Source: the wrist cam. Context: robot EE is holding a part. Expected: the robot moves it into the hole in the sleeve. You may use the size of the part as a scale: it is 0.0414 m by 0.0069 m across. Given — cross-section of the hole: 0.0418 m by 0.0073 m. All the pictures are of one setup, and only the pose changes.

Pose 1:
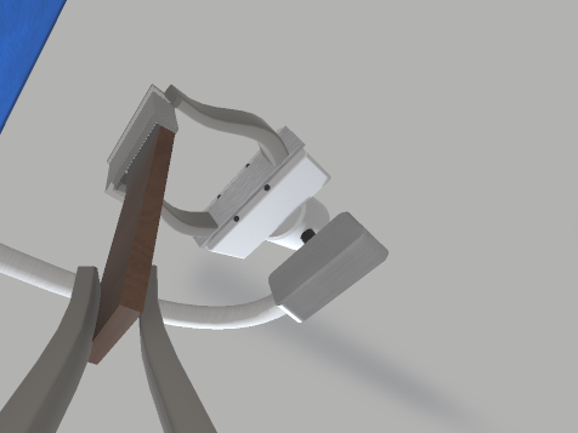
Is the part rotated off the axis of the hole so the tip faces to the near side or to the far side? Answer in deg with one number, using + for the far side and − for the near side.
-10.7

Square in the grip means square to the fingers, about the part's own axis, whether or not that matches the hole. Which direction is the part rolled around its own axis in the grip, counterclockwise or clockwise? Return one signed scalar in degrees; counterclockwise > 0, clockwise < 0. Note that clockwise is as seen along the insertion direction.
-25.2

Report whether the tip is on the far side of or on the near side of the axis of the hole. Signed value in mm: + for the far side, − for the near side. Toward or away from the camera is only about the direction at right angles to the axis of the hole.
-5.3

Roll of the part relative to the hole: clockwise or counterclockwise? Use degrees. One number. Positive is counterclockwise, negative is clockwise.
7.9

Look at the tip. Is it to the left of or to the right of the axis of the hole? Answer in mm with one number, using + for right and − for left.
4.2

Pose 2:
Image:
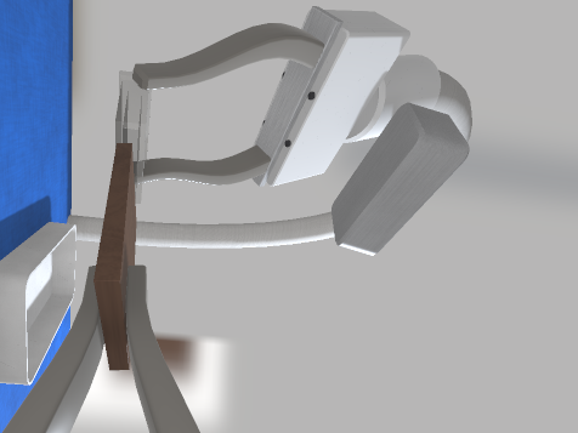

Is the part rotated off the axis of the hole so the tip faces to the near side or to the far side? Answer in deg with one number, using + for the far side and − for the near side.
12.6

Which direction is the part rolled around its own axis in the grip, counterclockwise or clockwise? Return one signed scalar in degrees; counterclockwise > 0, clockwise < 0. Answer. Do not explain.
0.0

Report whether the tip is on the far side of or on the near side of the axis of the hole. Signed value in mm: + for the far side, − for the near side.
-0.1

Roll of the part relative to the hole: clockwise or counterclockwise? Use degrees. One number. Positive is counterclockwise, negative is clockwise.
5.4

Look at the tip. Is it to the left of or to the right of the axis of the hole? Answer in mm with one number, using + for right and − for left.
0.0

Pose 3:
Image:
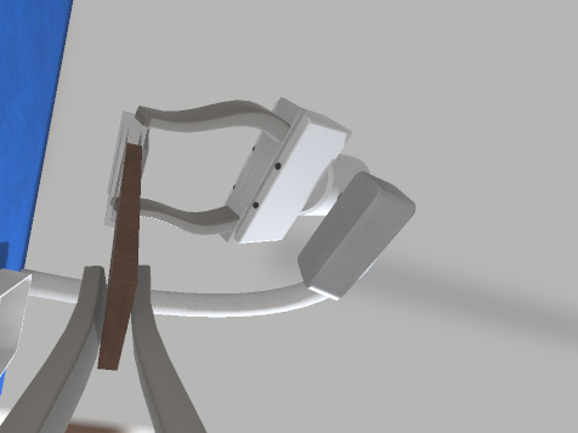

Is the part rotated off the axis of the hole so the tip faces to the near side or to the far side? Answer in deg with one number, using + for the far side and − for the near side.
-0.8

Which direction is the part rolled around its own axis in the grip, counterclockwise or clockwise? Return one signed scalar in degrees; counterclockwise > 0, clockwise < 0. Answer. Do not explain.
-12.0

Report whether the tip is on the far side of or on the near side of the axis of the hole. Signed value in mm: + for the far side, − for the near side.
-9.6

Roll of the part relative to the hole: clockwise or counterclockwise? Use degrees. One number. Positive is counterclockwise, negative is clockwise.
3.7

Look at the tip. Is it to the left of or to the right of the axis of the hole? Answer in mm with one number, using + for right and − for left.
1.3

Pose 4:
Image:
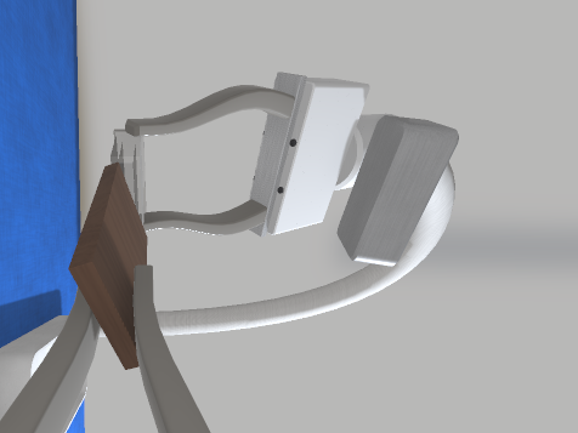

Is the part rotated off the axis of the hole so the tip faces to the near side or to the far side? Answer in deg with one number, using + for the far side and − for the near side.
2.6

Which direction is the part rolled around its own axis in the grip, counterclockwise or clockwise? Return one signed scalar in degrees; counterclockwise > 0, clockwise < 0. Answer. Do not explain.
17.5

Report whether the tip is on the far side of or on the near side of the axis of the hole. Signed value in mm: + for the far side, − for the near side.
-2.4

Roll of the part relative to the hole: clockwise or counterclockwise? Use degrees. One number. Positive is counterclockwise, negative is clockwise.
17.5
